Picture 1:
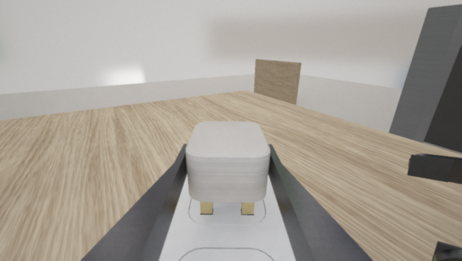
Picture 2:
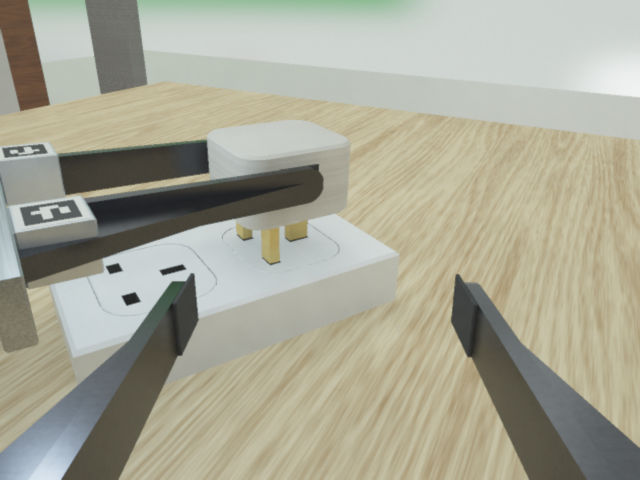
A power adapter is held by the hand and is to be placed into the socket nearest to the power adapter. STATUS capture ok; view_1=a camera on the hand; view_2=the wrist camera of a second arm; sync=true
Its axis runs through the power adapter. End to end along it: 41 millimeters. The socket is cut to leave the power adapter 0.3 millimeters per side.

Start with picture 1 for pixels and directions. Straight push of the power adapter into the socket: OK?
Yes. It's lined up and straight, so guide it straight in.
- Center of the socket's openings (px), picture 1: (227, 199)
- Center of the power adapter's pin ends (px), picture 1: (227, 199)
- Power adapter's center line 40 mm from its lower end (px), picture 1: (227, 137)
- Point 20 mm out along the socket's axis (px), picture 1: (227, 170)
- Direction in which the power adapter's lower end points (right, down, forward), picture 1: [-0.01, 0.93, 0.36]
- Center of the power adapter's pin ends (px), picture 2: (279, 241)
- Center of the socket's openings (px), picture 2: (279, 241)
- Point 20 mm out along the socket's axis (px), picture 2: (279, 193)
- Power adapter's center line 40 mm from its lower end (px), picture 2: (278, 139)
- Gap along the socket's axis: 0 mm
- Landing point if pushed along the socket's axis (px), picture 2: (279, 242)
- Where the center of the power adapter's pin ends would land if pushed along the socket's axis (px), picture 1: (227, 199)
